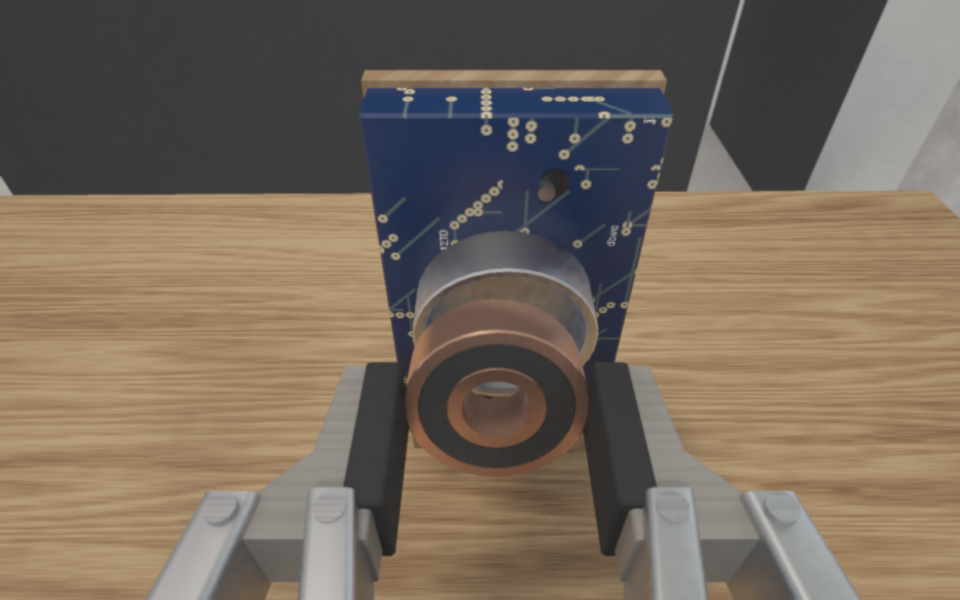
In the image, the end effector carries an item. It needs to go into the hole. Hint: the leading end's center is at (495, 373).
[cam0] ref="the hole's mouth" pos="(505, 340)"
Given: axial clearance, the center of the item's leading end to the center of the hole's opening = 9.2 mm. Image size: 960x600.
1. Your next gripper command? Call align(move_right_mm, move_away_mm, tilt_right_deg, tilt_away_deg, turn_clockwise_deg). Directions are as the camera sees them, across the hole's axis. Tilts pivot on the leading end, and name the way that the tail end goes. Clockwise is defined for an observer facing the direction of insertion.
align(2.1, 0.7, 0, 14, 0)
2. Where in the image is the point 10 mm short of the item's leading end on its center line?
(496, 406)
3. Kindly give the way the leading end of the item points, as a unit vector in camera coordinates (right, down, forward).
[0.00, -0.48, 0.88]
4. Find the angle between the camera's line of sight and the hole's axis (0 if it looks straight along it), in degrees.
47
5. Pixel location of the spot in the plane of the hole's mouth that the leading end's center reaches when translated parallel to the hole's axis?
(494, 338)
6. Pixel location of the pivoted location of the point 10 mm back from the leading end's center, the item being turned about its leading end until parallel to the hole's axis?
(496, 415)
